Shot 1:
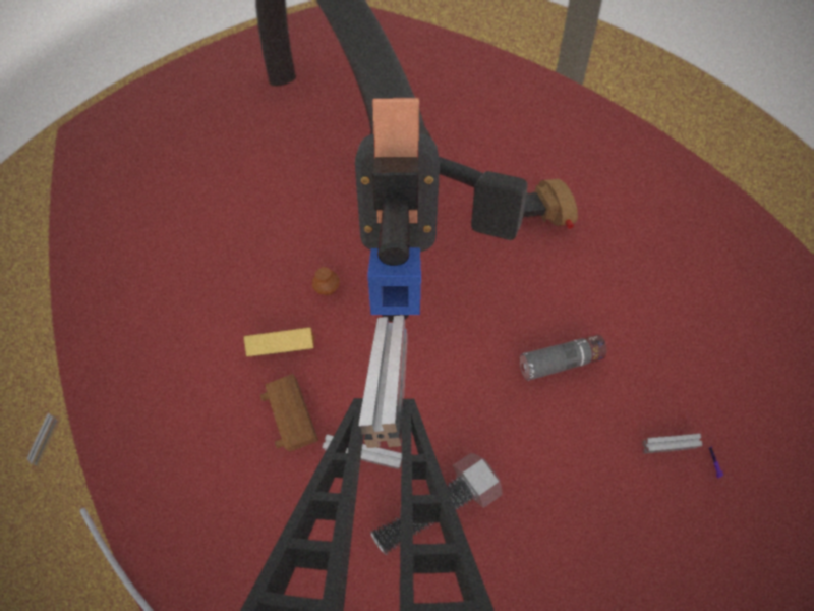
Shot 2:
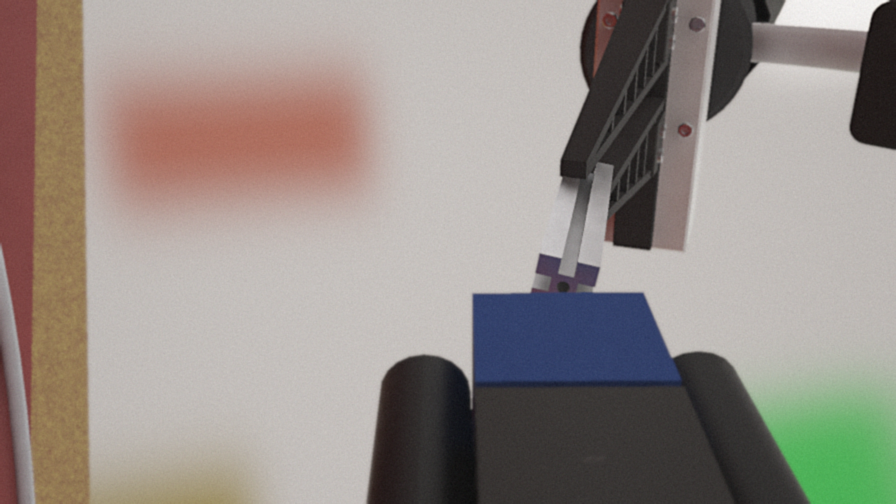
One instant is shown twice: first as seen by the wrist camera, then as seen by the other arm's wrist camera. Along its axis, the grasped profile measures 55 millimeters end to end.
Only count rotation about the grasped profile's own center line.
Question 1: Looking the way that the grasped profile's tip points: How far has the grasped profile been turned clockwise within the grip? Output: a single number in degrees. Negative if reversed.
-9
